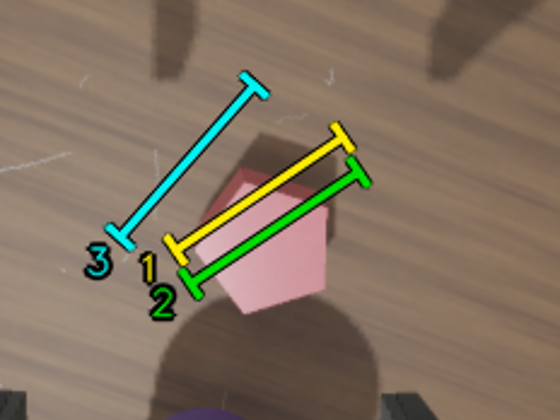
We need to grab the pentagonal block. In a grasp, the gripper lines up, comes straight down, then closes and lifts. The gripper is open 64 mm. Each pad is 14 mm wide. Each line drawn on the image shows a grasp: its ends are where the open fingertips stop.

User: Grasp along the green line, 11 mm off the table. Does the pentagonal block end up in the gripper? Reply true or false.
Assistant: true
